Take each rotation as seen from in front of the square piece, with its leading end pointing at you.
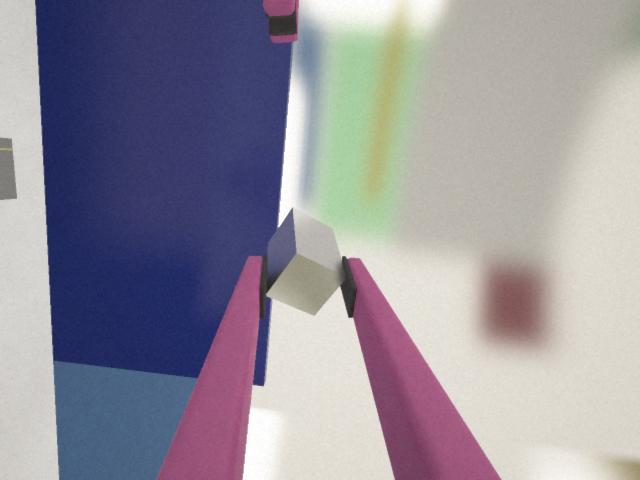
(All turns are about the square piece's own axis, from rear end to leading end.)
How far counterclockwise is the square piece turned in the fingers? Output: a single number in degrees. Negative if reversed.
29
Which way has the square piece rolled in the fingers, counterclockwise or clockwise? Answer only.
counterclockwise
